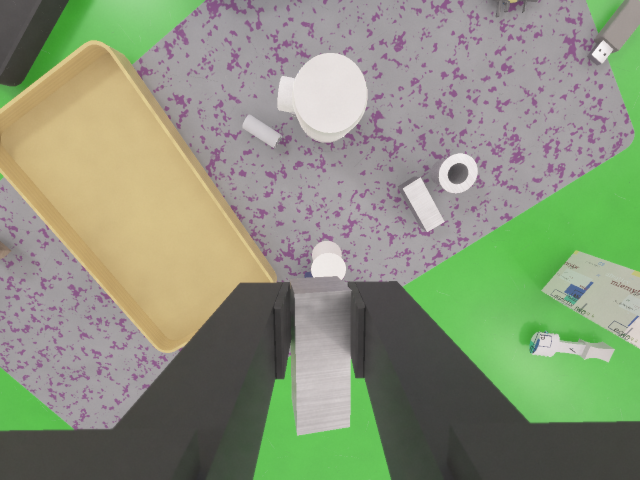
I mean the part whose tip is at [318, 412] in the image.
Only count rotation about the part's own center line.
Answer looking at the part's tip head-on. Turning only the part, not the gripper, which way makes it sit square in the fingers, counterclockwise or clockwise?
Counterclockwise
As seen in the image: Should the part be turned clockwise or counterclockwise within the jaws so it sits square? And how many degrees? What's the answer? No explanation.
11° clockwise
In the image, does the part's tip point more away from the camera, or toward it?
Away
